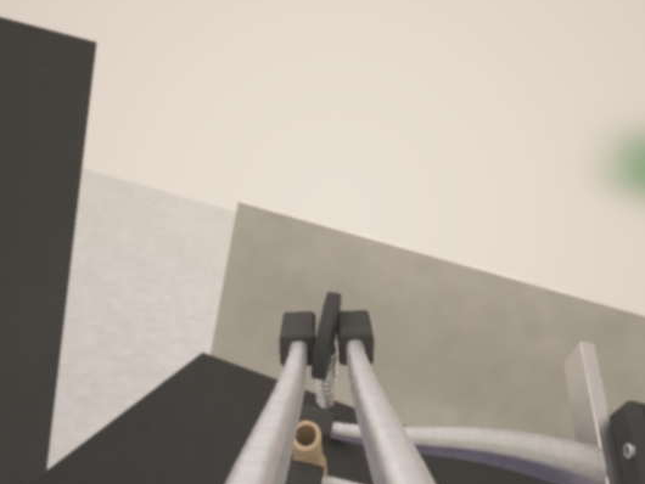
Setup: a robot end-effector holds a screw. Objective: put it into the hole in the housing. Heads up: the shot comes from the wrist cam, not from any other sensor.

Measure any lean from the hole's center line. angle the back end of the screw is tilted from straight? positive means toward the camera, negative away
+3°
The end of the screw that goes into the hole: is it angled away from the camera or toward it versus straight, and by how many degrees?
Away from the camera, 3°
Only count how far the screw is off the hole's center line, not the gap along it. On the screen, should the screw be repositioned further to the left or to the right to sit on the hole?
It should be repositioned further to the left.
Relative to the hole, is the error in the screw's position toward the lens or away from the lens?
Away from the lens
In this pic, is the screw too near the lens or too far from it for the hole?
Too far
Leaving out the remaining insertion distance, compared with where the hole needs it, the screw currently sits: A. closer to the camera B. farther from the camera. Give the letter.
B
